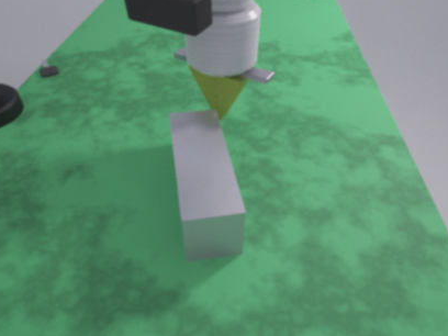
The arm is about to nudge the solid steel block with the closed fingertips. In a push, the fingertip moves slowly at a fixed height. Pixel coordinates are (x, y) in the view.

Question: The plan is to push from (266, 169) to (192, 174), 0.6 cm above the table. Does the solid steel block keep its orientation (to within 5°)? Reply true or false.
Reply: false
